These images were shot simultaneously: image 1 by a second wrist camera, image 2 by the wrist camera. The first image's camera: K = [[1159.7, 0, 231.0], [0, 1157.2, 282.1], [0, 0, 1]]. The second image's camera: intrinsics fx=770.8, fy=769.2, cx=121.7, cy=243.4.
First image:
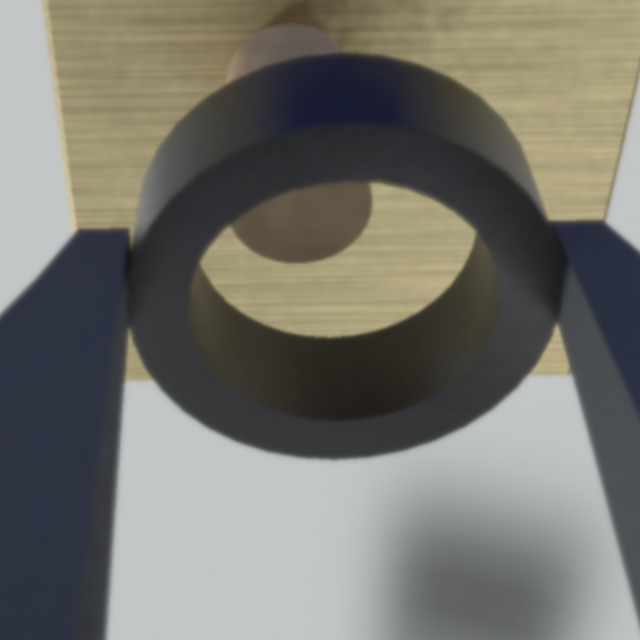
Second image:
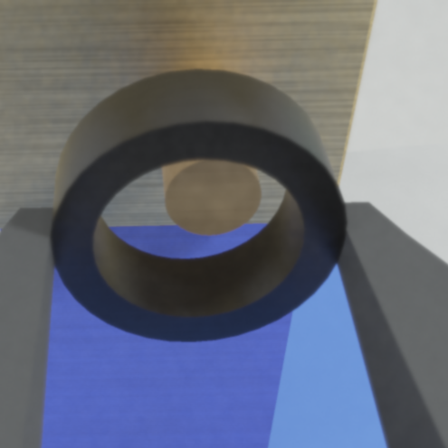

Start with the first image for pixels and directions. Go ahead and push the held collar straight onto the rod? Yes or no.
Yes. It's lined up and straight, so push it straight on.
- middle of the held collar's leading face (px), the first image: [334, 230]
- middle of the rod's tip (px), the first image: [299, 206]
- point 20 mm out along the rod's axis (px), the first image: [312, 376]
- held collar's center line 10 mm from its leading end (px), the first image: [342, 306]
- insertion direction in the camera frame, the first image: [0.00, -0.63, 0.77]
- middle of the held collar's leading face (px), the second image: [190, 187]
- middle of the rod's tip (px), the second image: [213, 198]
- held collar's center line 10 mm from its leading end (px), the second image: [197, 242]
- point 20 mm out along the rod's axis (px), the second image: [232, 315]
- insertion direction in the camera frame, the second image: [-0.01, -0.65, 0.76]
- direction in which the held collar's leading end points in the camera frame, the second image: [-0.02, -0.67, 0.75]
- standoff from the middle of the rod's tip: 0.4 mm
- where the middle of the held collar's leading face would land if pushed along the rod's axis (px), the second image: [190, 185]
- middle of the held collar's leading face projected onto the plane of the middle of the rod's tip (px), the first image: [334, 226]
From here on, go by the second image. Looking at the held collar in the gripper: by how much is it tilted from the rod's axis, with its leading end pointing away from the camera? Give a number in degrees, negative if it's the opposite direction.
-1
